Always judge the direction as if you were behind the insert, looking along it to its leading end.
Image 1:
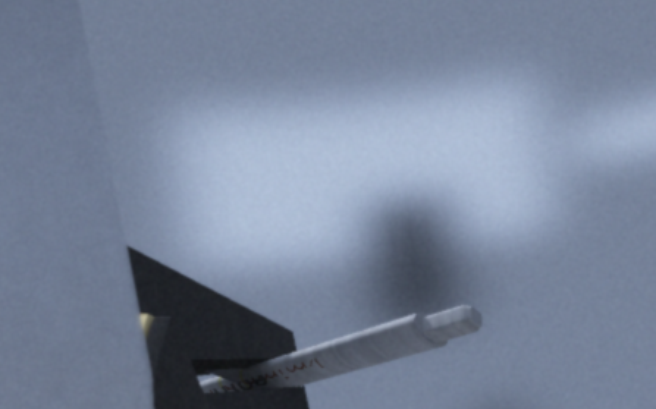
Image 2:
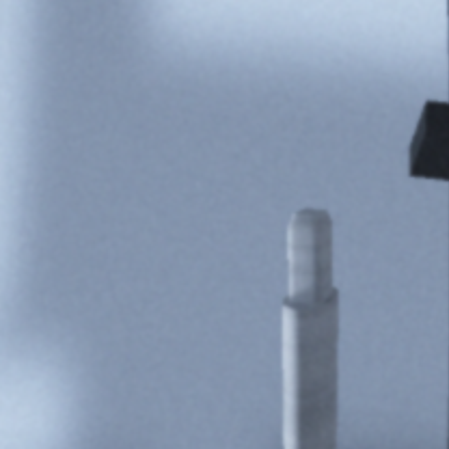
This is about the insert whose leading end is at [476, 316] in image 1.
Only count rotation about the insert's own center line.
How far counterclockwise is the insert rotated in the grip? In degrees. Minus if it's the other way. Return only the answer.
+20.1
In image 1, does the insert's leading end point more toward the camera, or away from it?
Toward
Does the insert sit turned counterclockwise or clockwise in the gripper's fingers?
Counterclockwise
